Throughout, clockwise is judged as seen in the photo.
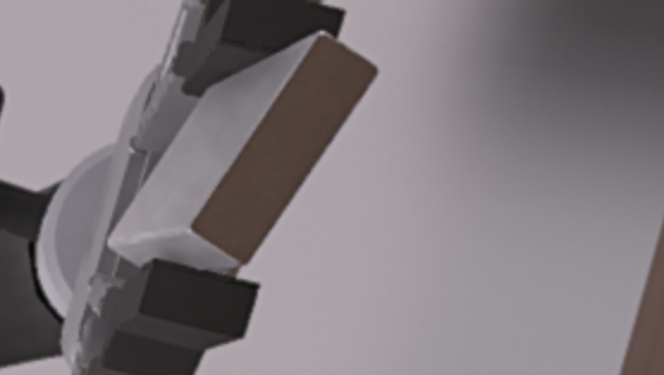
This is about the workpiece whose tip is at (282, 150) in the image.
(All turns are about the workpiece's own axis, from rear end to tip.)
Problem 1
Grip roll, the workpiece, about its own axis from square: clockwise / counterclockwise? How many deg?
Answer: 18° clockwise

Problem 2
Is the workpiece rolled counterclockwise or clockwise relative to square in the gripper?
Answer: Clockwise
